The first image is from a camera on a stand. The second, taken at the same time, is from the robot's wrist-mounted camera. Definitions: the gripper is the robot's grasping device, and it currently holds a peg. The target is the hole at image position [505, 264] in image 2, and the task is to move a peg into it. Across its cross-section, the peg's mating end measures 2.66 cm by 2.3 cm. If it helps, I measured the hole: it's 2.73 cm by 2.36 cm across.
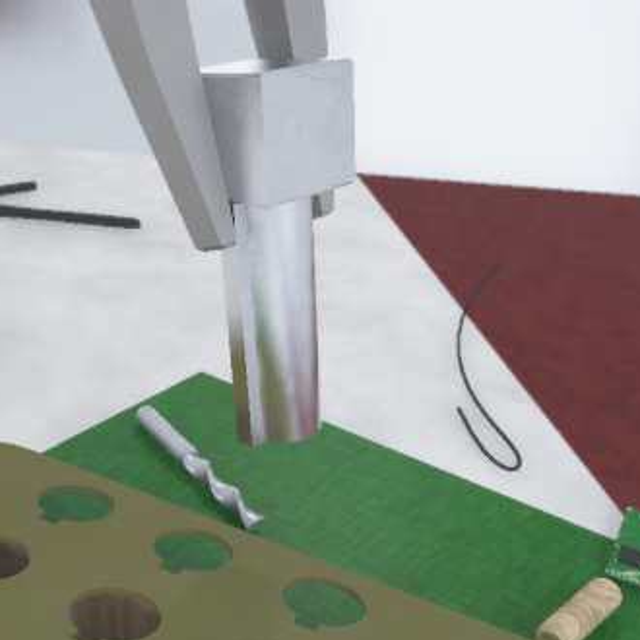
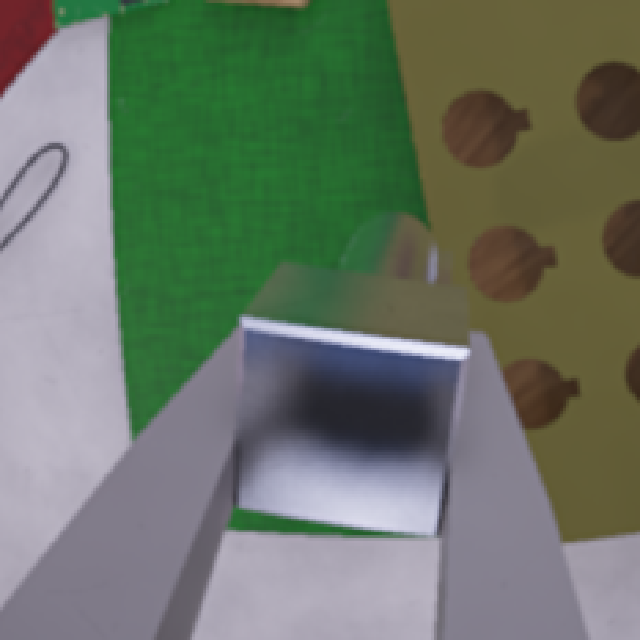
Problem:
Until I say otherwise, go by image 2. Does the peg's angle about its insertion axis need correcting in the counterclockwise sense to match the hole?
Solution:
Yes.
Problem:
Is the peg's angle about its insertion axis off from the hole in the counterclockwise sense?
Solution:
No.
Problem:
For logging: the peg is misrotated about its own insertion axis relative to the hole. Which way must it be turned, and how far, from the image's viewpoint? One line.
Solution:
counterclockwise 19 degrees
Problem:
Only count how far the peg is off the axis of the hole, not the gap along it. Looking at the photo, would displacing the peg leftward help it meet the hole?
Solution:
No
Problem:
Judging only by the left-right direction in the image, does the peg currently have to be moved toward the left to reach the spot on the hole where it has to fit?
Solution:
No
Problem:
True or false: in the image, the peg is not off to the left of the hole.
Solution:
False
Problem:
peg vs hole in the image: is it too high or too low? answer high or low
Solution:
high
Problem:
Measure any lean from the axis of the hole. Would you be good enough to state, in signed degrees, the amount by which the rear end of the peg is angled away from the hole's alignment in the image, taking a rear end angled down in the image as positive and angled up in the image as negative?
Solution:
+9°
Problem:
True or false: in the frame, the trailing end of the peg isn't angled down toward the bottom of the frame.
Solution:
False
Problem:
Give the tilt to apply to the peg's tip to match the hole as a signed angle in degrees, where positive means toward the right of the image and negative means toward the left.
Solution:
+11°
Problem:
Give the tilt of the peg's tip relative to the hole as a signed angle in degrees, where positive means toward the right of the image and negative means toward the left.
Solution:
-11°
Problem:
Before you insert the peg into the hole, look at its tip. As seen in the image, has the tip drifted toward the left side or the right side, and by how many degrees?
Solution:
The left side, 11 degrees
